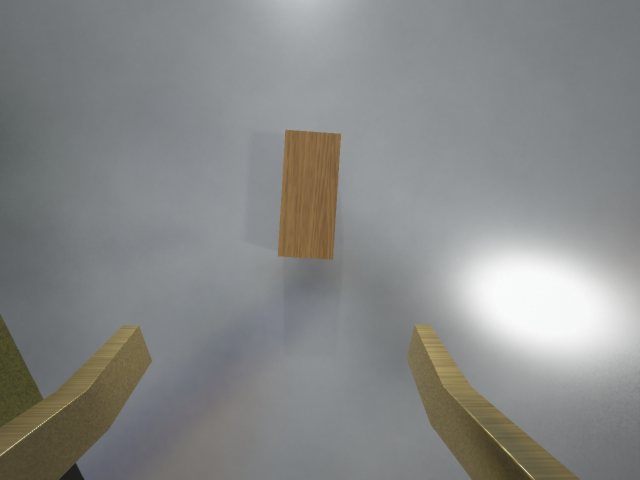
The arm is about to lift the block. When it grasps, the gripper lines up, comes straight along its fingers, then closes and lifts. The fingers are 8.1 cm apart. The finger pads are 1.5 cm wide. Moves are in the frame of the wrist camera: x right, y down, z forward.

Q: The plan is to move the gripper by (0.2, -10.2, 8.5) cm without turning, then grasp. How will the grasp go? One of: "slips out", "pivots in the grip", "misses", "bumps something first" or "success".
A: misses

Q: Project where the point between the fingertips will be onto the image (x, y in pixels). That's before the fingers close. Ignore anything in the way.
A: (303, 127)

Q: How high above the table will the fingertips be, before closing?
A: 3.7 cm

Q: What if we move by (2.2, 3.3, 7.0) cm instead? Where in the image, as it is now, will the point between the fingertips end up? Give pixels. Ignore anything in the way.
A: (336, 354)

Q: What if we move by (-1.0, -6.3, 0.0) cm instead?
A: (246, 139)

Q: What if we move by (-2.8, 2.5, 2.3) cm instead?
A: (216, 383)

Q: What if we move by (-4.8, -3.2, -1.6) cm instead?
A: (76, 240)
